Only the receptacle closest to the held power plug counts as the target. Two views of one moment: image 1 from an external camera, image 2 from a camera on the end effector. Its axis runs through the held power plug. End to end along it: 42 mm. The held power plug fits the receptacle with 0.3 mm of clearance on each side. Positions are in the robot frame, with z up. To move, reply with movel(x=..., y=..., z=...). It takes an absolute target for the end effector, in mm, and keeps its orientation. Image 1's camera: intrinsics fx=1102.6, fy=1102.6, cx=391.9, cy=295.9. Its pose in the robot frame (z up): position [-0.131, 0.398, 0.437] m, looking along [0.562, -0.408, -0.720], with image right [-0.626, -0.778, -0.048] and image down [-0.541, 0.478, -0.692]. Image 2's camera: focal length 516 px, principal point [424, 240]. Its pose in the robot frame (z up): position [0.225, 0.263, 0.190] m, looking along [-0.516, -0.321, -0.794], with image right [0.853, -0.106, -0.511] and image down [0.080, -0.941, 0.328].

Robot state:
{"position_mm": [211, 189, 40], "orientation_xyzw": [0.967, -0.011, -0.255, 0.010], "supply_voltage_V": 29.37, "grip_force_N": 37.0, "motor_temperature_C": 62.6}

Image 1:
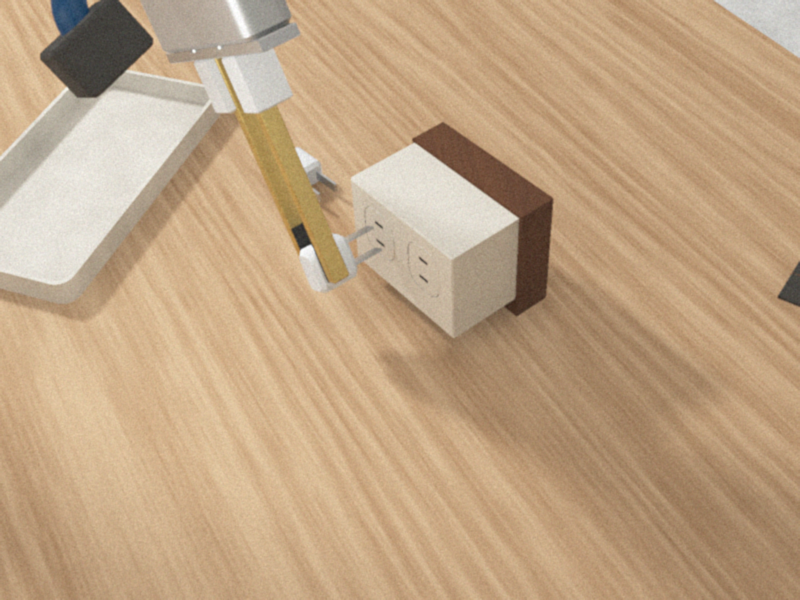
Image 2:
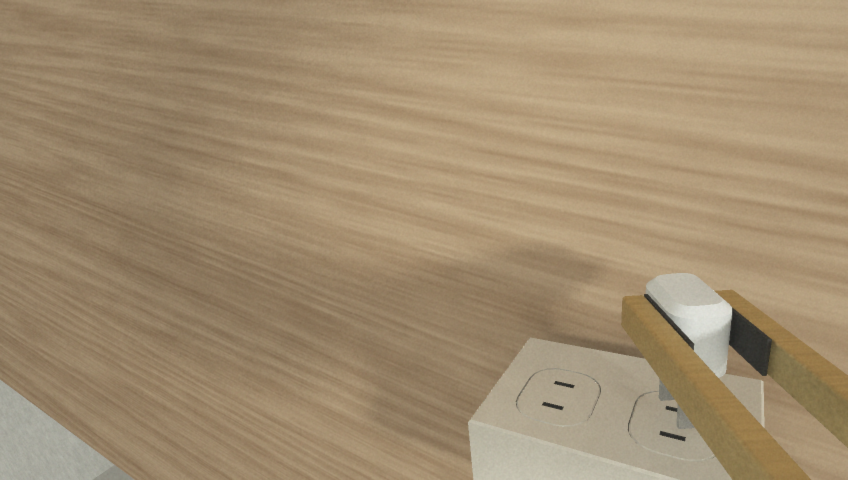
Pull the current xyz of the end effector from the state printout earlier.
[211, 189, 40]
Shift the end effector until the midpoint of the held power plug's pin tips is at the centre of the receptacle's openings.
movel(x=210, y=186, z=42)
